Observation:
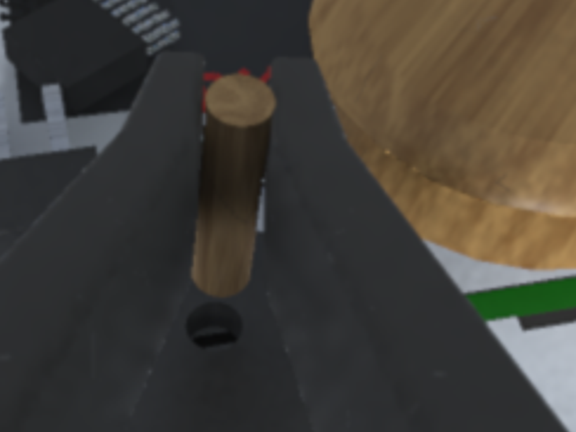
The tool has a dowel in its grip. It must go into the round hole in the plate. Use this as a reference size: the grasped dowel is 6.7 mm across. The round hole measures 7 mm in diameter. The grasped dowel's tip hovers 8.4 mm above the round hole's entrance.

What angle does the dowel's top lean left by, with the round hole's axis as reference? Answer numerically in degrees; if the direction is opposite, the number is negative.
-2
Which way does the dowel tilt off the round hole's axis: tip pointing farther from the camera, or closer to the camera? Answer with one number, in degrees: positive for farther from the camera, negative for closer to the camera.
2
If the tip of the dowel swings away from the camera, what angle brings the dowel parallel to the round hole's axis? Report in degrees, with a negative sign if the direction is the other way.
-2
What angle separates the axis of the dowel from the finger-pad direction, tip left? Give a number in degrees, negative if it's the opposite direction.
2
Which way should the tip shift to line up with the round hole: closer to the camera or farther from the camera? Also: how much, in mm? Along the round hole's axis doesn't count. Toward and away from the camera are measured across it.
2 mm closer
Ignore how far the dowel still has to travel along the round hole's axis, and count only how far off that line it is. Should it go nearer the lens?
Yes
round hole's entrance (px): [214, 325]
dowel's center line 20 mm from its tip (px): [233, 164]
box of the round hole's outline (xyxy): [185, 302, 242, 350]
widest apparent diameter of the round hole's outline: 57 px
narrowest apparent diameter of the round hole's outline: 48 px
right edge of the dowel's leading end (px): [249, 274]
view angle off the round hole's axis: 33 degrees
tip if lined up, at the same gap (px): [215, 285]
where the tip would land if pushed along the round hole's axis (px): [219, 313]
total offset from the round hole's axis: 2 mm
